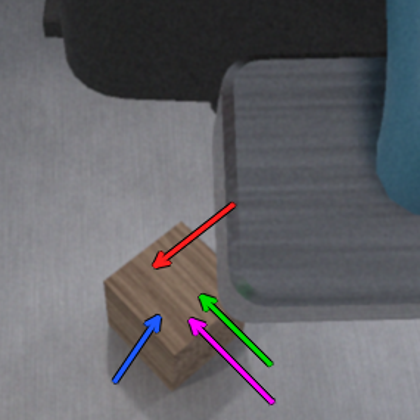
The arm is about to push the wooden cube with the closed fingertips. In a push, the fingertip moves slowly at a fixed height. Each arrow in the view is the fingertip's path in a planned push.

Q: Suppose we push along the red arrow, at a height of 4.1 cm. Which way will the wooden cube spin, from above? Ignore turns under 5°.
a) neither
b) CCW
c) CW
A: b
